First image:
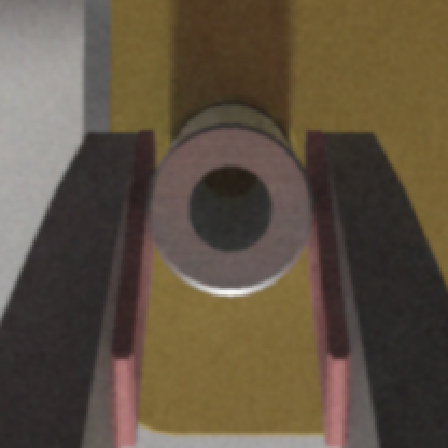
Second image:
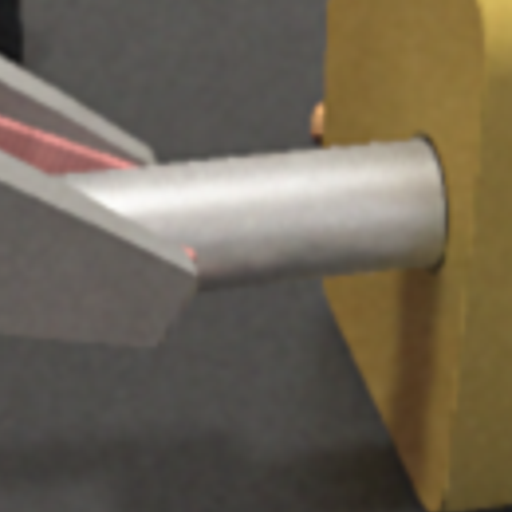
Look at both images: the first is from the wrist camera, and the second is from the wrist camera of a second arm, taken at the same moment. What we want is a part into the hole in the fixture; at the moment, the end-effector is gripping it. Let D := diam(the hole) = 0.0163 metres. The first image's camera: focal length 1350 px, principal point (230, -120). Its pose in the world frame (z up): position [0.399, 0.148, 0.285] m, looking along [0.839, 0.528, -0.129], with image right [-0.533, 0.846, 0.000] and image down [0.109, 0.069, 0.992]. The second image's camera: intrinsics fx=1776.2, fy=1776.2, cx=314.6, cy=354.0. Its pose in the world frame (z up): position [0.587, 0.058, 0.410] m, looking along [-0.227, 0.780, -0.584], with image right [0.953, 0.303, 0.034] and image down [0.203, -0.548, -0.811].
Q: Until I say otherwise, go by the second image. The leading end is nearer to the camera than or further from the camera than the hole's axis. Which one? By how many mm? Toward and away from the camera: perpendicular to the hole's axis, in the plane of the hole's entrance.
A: nearer, 0.2 mm
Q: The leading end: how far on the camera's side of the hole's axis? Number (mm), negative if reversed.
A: 0.2
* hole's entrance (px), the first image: (231, 165)
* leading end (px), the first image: (230, 166)
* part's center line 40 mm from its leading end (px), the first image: (230, 199)
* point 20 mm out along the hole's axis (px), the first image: (231, 179)
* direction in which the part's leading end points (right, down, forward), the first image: [0.00, 0.13, 0.99]
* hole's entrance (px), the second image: (426, 202)
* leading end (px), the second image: (425, 203)
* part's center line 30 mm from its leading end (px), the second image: (184, 228)
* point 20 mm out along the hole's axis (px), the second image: (267, 219)
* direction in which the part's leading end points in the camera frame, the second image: [0.97, -0.12, 0.22]
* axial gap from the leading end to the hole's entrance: 0.2 mm
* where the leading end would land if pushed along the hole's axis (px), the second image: (426, 203)
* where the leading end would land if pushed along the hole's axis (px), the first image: (230, 166)
